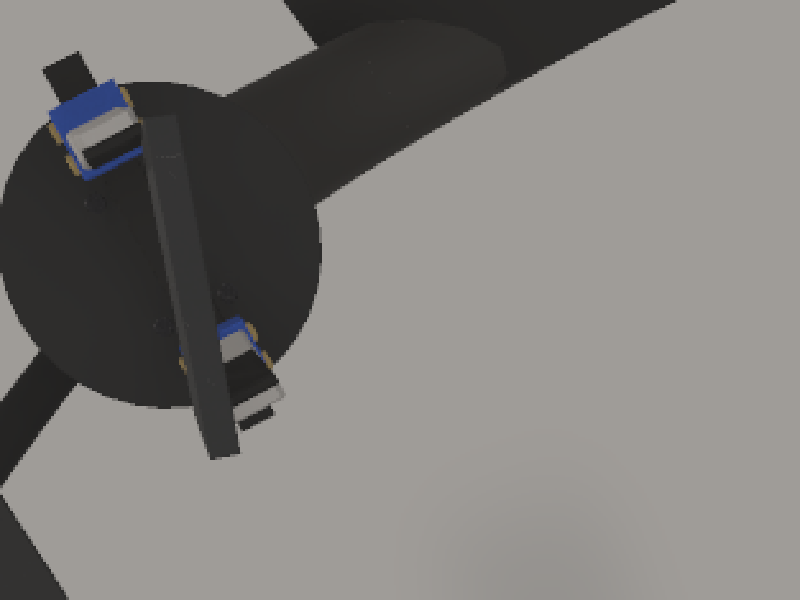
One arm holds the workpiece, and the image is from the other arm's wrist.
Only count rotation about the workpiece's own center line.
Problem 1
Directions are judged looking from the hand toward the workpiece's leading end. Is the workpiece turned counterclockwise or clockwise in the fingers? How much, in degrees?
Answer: counterclockwise, 18°
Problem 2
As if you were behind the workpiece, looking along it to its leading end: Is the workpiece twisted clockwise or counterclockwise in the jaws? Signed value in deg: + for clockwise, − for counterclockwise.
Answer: -18
